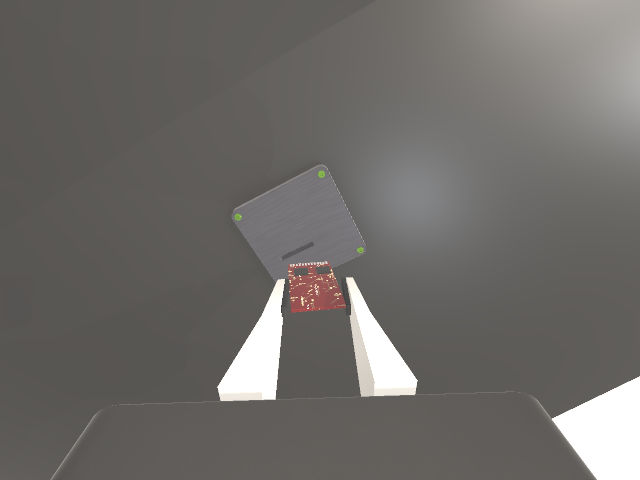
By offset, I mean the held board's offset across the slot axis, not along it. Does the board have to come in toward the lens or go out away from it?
out
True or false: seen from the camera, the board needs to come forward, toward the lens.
False
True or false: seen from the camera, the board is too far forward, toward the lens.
True
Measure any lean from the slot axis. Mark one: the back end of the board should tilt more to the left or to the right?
left
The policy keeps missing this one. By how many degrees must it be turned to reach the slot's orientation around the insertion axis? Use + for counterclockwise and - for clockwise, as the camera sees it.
26°
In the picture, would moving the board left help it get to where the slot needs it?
Yes
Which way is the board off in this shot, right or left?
It's off to the right.
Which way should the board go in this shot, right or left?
It should go left.
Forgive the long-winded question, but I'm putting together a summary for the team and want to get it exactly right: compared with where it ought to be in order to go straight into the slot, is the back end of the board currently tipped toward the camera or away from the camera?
Toward
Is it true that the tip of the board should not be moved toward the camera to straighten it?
No
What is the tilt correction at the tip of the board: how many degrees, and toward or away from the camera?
6° toward the camera
